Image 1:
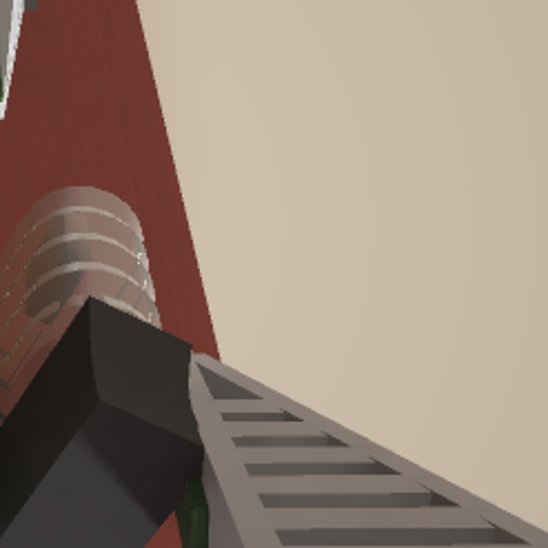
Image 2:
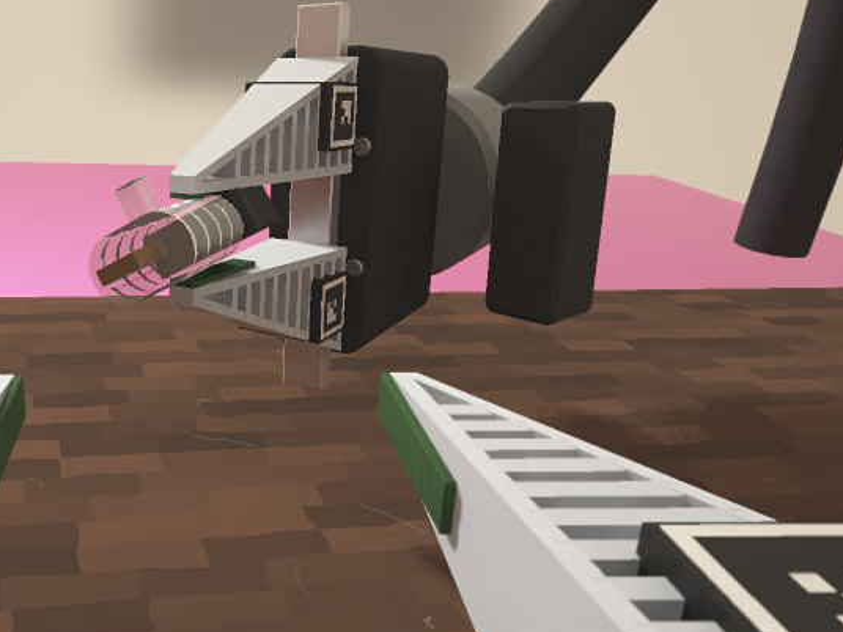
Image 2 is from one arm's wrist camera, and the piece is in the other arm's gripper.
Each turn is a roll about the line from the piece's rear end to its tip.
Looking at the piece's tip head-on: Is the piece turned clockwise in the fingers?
No
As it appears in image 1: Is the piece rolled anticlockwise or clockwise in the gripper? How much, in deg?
Clockwise, 29.6°
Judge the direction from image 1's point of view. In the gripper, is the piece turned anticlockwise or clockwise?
Clockwise
